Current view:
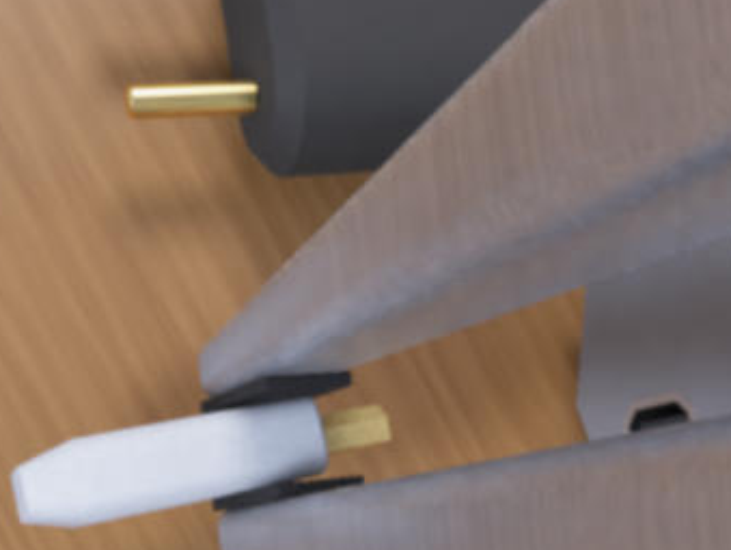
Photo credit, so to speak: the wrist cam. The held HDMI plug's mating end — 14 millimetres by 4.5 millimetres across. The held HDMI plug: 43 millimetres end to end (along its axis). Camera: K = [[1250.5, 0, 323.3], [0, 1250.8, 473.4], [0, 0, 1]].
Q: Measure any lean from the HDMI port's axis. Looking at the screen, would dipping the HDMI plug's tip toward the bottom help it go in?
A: Yes
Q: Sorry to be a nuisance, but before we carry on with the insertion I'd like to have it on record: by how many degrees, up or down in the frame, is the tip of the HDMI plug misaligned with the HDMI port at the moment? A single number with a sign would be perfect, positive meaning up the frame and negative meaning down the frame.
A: +5.2°
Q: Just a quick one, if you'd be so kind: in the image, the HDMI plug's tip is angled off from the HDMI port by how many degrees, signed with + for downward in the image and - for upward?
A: -5.2°
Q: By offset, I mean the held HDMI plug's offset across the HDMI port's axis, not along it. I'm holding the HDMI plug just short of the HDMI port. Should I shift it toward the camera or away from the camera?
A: I should shift it away from the camera.
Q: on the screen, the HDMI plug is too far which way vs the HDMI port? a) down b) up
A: b
